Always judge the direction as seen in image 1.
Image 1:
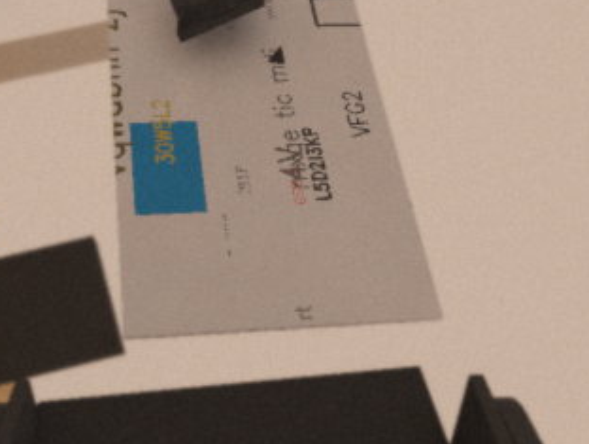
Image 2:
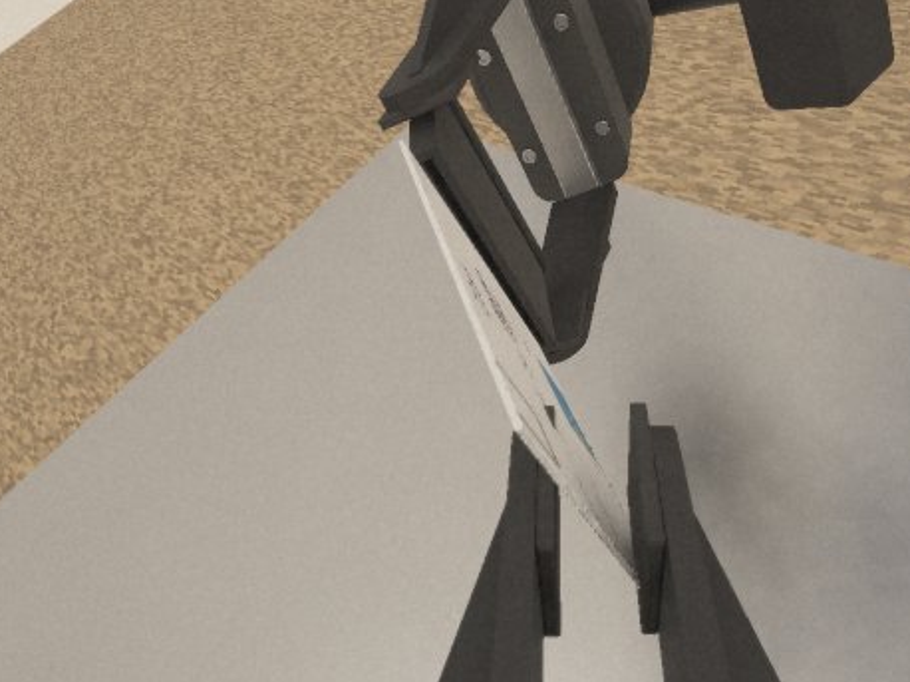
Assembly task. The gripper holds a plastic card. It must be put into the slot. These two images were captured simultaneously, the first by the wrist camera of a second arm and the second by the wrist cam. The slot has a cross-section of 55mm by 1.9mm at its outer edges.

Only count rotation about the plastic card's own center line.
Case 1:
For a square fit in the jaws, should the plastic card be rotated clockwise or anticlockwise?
anticlockwise
